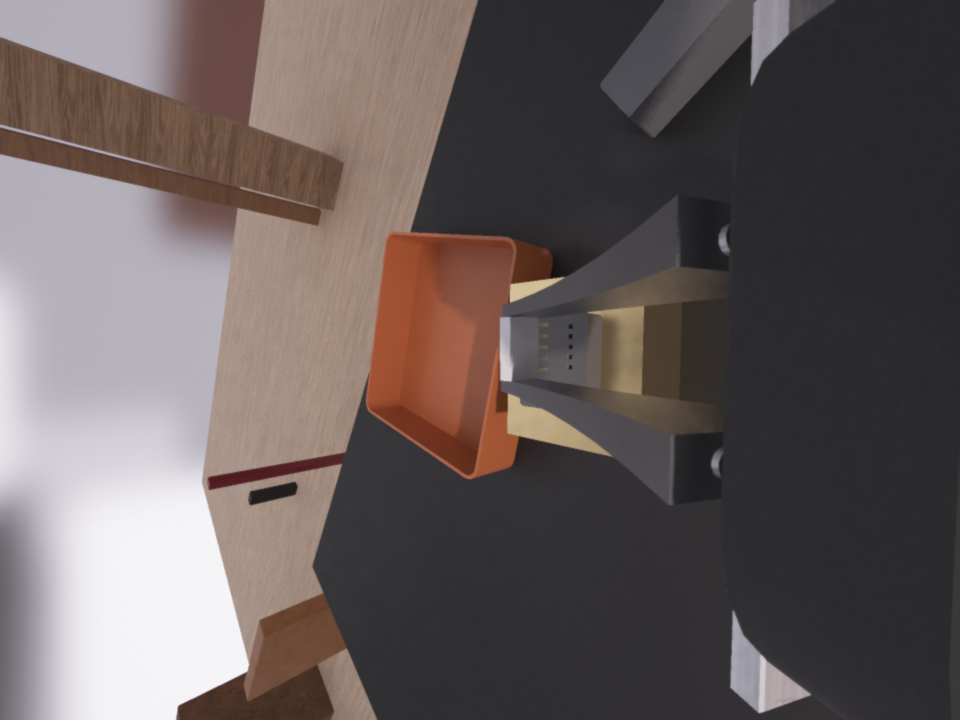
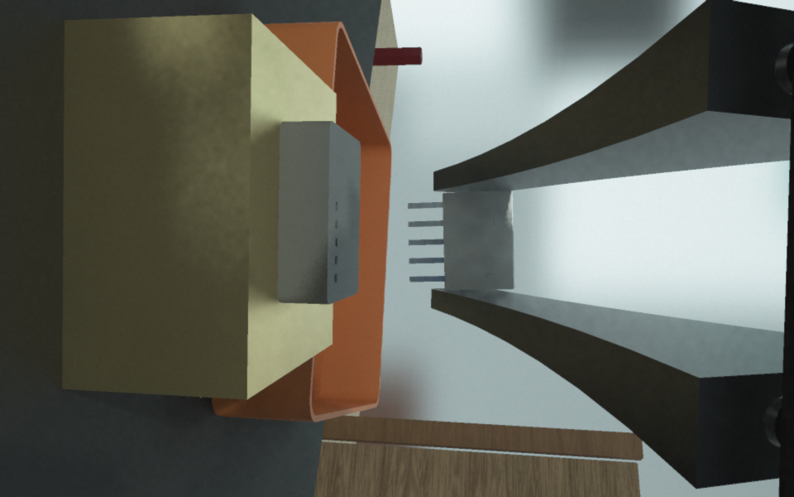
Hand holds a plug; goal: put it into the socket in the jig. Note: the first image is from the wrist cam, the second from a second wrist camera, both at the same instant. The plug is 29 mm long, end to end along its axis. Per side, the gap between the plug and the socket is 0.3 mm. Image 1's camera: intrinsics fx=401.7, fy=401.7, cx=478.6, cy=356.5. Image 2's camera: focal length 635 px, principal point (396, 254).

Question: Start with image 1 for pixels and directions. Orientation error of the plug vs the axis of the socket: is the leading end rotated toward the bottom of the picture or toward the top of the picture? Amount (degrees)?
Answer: up, 3°

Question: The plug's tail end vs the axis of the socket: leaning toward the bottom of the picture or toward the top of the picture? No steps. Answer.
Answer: down

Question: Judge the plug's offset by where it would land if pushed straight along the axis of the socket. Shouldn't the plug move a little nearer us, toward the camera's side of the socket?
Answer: No

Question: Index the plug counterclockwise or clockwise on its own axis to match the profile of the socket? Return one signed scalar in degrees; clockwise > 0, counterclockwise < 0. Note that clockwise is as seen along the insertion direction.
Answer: 0
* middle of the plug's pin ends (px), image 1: (546, 346)
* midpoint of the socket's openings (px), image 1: (570, 346)
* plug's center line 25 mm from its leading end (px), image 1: (510, 348)
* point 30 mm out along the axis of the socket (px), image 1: (532, 345)
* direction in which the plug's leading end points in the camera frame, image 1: [0.72, -0.05, 0.70]
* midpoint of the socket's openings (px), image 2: (336, 242)
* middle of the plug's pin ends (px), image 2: (408, 242)
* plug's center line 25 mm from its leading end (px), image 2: (499, 240)
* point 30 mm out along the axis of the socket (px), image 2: (441, 244)
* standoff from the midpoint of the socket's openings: 2.09 cm
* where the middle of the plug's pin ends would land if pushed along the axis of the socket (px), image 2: (335, 241)
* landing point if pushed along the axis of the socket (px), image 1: (571, 347)

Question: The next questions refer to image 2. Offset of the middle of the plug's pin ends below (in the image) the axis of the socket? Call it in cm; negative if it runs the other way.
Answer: -0.04
